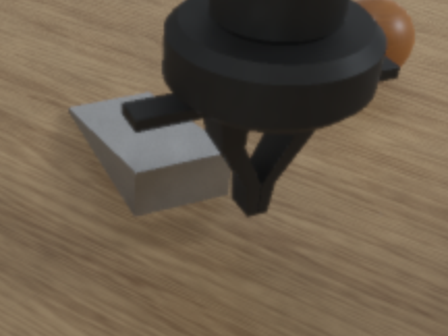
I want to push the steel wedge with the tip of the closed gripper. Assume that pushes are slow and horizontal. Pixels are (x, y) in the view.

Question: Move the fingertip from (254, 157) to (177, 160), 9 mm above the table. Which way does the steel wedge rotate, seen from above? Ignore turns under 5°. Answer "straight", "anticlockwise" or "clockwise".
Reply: clockwise
